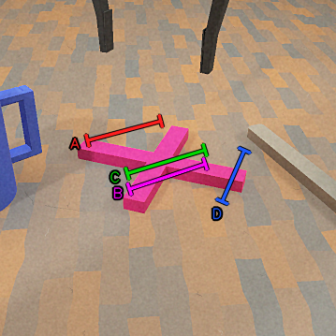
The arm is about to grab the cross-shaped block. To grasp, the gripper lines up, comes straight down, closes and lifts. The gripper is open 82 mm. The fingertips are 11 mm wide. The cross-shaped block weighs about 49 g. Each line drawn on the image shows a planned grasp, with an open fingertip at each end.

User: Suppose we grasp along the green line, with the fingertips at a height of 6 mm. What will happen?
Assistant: It's held firmly, and lifts cleanly.
